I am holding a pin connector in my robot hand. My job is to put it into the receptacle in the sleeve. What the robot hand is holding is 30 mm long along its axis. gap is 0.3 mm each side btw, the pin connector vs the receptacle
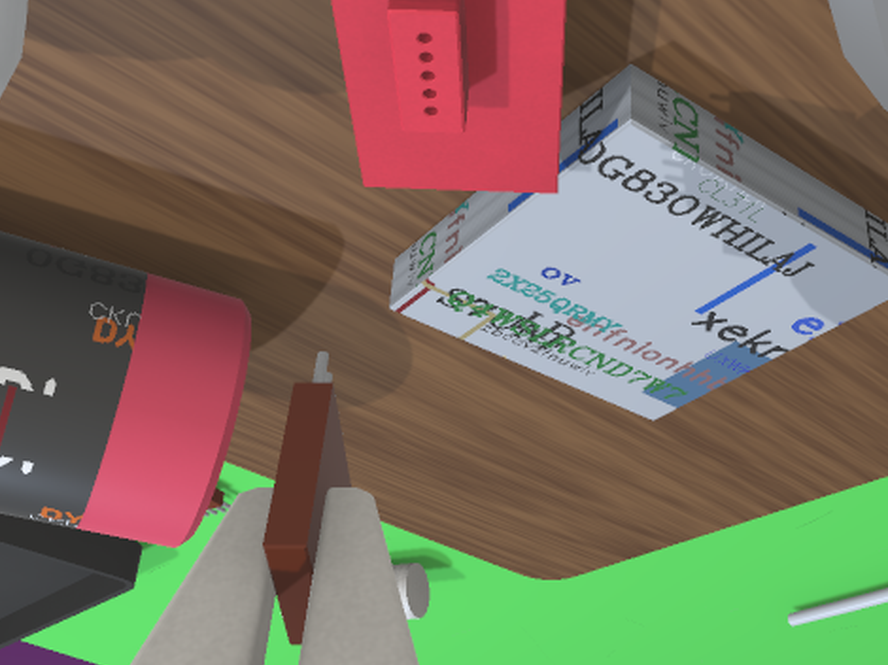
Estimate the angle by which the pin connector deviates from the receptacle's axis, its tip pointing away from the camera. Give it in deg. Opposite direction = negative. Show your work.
If it were straight, the pin connector would be seen about 62° from end-on
It's seen about 47° from end-on
Its back end leans 62 - 47 = 15° towards the camera, so its tip points away from the camera
Final answer: 15

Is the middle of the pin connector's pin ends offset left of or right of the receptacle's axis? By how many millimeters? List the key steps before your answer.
Tip at [330, 395], receptacle at [428, 76]
Gap along the axis ≈ 46.0 mm
Pushed straight in, it lands at [369, 114]
Its miss has a component of 53.7 px left
Scale that way ≈ 7.21 px/mm
Offset = 53.7 / 7.21 = 7.4 mm
Final answer: Left, 7.4 mm

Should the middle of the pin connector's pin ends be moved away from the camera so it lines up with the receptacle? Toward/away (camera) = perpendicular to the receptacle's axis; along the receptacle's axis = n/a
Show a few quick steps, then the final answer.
Tip at [330, 395], receptacle at [428, 76]
Gap along the axis ≈ 46.0 mm
Pushed straight in, it lands at [369, 114]
Its miss has a component of 46.1 px away from the camera
Scale that way ≈ 4.91 px/mm
Offset = 46.1 / 4.91 = 9.4 mm
Final answer: No

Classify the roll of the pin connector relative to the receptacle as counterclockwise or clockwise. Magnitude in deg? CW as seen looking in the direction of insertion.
Counterclockwise, 1 deg

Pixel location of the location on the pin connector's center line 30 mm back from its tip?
[297, 598]

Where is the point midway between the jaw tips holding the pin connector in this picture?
[308, 498]

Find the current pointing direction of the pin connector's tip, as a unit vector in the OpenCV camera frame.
[0.00, -0.71, 0.70]

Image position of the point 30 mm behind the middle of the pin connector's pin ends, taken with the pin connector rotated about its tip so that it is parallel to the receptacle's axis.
[298, 629]

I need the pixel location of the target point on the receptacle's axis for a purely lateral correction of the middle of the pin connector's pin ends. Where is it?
[396, 365]
